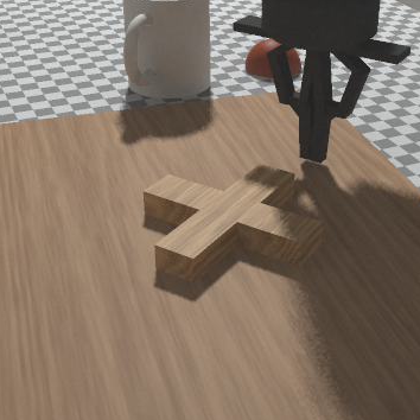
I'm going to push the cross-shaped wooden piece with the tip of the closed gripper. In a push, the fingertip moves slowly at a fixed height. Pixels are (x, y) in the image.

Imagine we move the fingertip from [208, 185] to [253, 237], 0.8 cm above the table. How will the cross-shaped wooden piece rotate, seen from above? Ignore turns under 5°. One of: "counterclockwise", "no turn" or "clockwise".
clockwise
